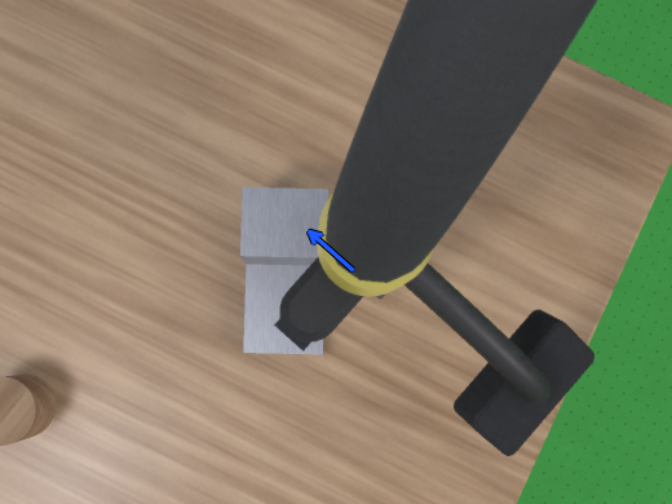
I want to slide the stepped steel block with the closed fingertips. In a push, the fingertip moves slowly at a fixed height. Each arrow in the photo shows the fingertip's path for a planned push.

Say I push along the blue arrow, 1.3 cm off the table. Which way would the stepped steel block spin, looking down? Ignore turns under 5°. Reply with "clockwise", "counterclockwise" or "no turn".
counterclockwise
